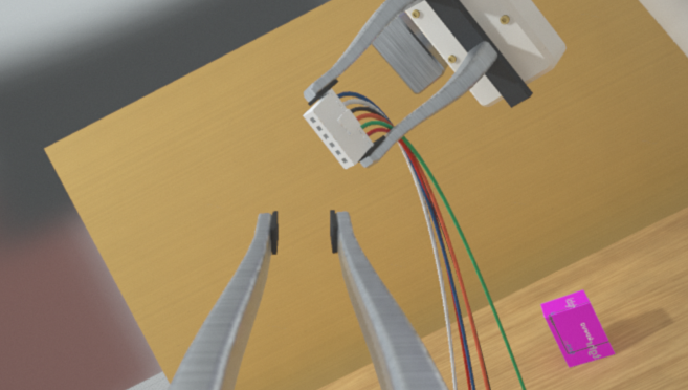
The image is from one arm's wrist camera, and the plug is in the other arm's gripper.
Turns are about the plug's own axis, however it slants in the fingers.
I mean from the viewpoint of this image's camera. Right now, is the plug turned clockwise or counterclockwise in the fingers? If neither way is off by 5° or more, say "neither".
clockwise
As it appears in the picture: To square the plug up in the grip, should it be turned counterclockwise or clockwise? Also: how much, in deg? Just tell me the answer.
7° counterclockwise
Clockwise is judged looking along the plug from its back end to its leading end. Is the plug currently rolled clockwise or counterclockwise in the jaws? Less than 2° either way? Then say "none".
counterclockwise
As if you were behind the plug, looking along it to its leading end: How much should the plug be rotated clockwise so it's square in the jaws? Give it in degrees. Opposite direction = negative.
7
